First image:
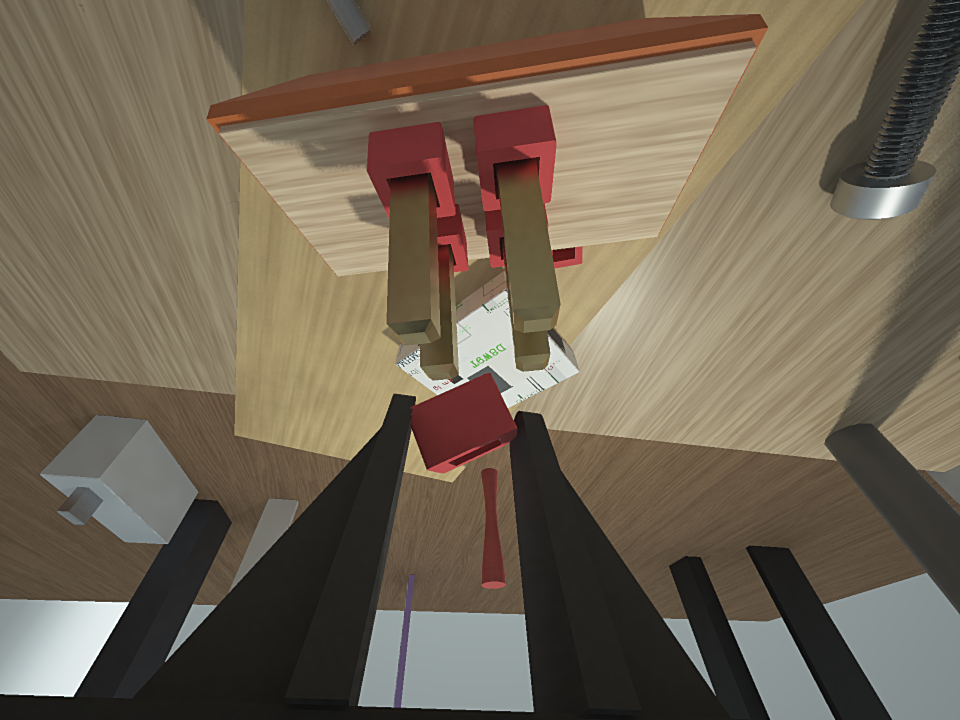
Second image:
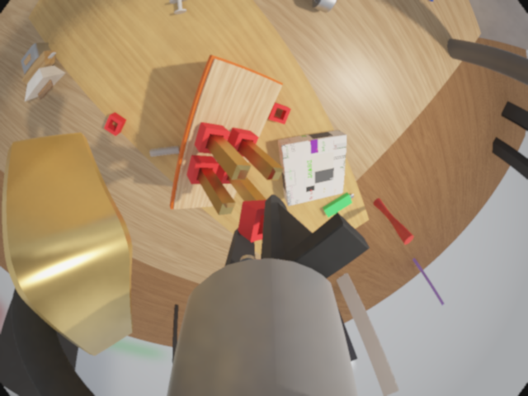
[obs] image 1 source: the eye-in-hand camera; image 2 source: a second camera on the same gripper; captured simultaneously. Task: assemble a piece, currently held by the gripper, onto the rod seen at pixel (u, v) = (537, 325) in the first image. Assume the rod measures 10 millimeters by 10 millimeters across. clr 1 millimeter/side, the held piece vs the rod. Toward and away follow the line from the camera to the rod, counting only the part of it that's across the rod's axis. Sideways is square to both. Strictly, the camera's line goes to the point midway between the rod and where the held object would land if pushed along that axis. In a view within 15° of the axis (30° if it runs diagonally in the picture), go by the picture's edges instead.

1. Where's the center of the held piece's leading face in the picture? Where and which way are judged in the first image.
(454, 401)
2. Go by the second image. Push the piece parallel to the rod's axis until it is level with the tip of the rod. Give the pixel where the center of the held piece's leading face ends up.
(241, 201)
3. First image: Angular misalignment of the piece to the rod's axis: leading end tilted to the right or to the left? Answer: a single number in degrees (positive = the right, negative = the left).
-20
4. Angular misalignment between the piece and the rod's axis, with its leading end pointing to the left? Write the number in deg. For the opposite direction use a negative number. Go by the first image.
20
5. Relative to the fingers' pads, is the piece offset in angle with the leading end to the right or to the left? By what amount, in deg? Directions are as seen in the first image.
29 degrees left
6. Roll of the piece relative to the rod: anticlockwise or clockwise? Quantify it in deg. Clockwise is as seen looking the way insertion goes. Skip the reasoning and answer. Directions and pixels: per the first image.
1 degree clockwise
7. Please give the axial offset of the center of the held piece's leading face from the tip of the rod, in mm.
13.5
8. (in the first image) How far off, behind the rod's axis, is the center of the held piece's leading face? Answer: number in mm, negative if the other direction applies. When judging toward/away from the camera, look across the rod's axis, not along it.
8.5
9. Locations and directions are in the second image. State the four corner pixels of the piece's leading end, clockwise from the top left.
(242, 201), (267, 199), (261, 227), (237, 232)
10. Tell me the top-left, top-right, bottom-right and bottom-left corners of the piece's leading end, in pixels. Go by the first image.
(403, 409), (490, 370), (494, 394), (424, 425)
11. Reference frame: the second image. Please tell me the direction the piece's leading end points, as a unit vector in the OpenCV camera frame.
[-0.66, -0.32, 0.68]
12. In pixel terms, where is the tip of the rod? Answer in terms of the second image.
(243, 174)
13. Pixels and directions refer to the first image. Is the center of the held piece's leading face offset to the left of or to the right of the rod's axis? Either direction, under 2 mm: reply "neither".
Left
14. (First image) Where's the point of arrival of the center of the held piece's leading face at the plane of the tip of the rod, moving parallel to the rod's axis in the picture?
(452, 348)
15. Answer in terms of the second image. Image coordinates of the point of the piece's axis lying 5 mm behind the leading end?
(257, 218)
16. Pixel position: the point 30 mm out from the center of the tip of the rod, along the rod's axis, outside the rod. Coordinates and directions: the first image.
(556, 463)
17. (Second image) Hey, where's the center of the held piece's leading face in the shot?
(252, 215)
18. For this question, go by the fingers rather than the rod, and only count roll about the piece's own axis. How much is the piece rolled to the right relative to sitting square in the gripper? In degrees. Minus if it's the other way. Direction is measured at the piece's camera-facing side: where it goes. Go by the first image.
-16
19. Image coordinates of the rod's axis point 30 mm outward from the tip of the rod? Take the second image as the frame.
(272, 208)
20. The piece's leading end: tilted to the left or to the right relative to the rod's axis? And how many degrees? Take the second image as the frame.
16 degrees left
